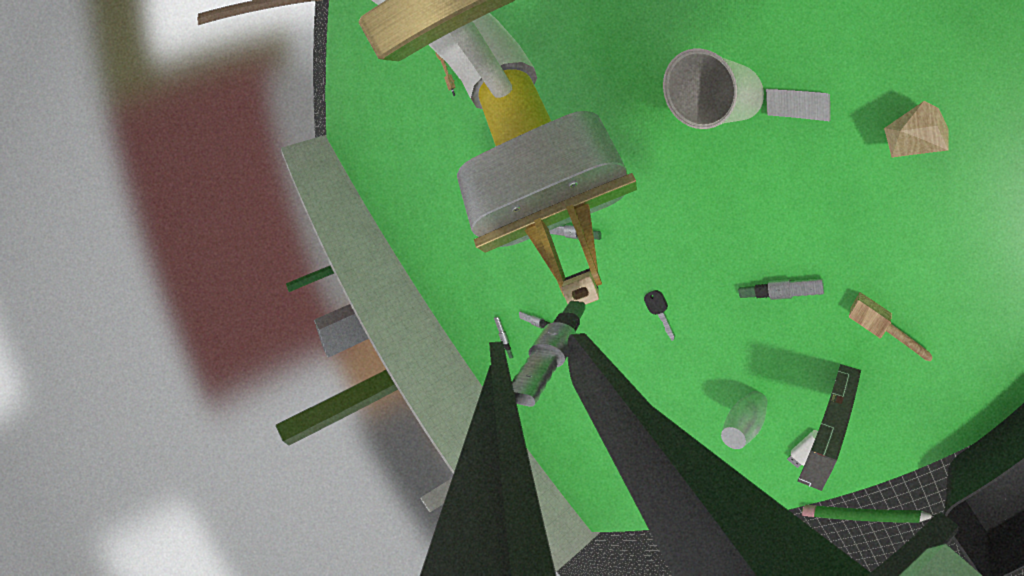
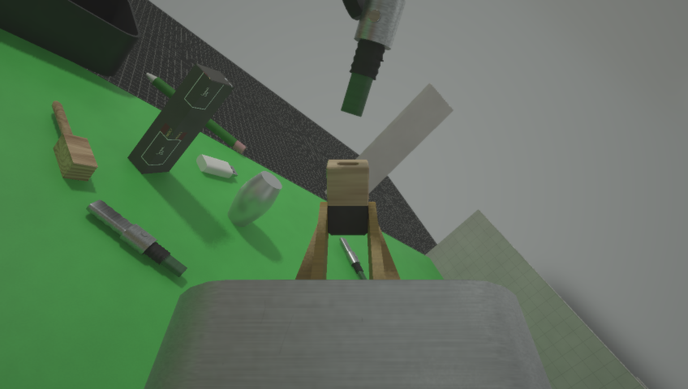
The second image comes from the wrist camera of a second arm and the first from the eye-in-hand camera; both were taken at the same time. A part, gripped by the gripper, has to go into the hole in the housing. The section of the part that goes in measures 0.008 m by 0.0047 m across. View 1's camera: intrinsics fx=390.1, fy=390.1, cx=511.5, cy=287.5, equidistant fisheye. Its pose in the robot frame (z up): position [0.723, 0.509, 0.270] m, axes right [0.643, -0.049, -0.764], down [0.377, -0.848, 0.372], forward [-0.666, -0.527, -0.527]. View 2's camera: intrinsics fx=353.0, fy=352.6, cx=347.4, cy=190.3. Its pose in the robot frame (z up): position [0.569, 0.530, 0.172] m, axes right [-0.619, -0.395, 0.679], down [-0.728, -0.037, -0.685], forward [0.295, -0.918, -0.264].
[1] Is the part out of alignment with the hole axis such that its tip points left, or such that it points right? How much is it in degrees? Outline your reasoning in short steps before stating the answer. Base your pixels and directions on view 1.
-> Tip at (577, 305)
50 mm back along its center line: (538, 368)
If it were straight, that would be at (571, 342)
The difference has a component of 32.7 px left
At about 2.92 px/mm, that's 32.7 / 2.92 = 11.2 mm
Its back end leans asin(11.2 / 50) = 13° that way, so its tip points right
Final answer: Right, 13°
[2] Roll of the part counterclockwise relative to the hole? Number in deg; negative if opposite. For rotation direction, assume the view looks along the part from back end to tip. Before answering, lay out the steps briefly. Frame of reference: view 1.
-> Across its tip, its midline runs from (569, 304) to (585, 306)
Matched to the hole, that would run from (570, 307) to (584, 303)
So it's rolled about 22° clockwise
Final answer: -22
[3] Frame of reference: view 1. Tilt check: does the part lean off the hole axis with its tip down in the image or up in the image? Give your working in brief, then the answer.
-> Tip at (577, 305)
50 mm back along its center line: (538, 368)
If it were straight, that would be at (571, 342)
The difference has a component of 30.5 px down in the image
At about 2.71 px/mm, that's 30.5 / 2.71 = 11.3 mm
Its back end leans asin(11.3 / 50) = 13° that way, so its tip points up in the image
Final answer: Up
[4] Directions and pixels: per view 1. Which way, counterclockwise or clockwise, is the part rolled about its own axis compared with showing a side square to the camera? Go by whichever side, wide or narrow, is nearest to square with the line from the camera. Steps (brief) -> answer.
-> Across its tip, its midline runs from (569, 304) to (585, 306)
Square to the camera, that would run from (570, 301) to (584, 309)
So it's rolled about 29° counterclockwise
Final answer: Counterclockwise
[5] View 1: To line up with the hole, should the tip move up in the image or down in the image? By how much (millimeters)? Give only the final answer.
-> Up, 1.4 mm
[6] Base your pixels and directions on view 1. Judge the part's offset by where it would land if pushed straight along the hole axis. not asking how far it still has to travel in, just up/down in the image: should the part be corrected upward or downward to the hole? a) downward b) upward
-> b
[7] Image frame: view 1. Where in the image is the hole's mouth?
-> (580, 293)
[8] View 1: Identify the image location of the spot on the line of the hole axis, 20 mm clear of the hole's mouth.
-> (578, 303)
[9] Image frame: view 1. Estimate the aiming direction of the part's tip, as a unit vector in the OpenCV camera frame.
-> [0.41, -0.41, 0.82]
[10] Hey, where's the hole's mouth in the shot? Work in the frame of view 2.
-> (347, 163)
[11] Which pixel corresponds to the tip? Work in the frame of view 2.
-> (350, 114)
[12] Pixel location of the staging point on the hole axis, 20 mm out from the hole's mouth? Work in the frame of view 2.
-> (347, 111)
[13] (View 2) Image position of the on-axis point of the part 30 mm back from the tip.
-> (375, 32)
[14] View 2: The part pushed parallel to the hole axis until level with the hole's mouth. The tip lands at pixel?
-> (350, 162)
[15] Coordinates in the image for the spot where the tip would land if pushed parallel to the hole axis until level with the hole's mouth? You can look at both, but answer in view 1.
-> (578, 296)
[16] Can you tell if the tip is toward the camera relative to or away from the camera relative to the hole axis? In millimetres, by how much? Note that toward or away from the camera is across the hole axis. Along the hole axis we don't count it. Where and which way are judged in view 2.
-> Away, 1.0 mm
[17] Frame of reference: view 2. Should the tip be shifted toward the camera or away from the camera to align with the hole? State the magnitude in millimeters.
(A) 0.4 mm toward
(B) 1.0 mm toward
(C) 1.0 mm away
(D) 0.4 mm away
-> B
